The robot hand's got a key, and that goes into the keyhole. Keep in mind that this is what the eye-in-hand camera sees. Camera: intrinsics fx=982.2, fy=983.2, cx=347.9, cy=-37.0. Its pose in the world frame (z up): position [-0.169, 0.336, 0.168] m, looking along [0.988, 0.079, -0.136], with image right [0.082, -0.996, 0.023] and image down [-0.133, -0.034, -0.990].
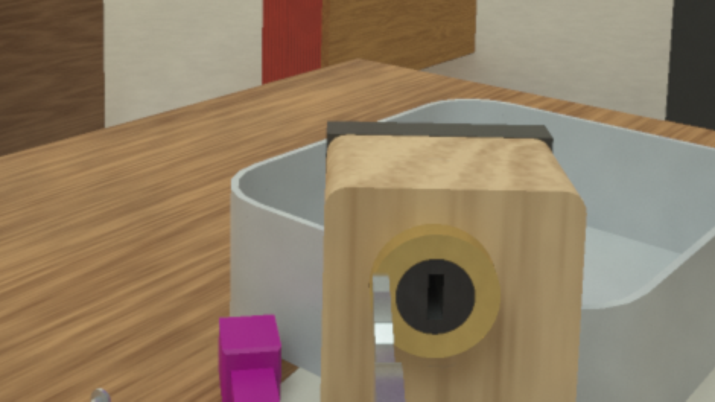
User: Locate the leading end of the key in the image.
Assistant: [380, 280]
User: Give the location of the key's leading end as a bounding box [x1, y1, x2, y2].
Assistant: [372, 273, 388, 286]
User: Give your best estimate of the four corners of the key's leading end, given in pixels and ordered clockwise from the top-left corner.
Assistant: [372, 273], [388, 273], [387, 286], [372, 286]
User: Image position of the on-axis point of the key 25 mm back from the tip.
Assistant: [385, 386]
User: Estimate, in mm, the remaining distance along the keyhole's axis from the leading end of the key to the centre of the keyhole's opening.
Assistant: 8.6 mm
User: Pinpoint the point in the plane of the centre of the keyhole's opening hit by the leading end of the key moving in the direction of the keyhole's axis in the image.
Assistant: [378, 257]
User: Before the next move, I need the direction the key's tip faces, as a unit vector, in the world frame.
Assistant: [0.98, 0.09, 0.17]
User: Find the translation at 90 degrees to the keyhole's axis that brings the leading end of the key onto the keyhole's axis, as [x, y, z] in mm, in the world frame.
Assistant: [0.9, -10.3, -7.1]
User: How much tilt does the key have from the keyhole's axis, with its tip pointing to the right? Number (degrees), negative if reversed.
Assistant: 2
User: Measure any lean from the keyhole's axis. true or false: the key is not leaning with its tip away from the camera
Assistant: true
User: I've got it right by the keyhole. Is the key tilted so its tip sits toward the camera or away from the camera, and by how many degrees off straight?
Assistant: Tip toward the camera, 10°
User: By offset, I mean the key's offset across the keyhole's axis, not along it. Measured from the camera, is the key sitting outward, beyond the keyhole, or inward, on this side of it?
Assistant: Inward
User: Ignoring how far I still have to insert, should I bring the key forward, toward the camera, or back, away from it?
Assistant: I should bring it back.
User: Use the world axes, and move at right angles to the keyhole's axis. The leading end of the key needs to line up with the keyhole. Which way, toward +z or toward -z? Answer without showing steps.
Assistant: -z
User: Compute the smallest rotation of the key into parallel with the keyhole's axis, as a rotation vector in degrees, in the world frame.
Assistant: [-1, 10, 0]
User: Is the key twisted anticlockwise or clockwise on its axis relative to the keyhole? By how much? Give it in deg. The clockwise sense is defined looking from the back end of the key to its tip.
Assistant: Anticlockwise, 1°
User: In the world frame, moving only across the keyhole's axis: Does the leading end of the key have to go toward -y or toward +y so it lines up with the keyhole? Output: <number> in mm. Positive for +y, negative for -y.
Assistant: -10.3
